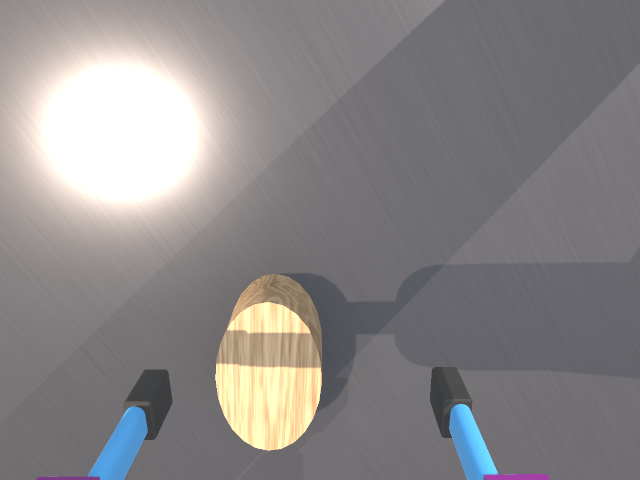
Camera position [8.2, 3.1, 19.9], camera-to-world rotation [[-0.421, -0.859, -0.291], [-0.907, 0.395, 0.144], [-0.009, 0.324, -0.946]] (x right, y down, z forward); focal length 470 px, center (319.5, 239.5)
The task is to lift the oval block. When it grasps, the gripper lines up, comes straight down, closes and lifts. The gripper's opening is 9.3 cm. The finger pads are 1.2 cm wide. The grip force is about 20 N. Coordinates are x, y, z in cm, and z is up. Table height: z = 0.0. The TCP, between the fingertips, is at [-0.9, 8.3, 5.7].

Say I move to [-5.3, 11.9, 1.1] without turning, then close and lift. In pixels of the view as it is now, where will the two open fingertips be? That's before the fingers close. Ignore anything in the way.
[180, 423] and [370, 422]

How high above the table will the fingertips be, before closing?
1.1 cm

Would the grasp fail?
Yes.
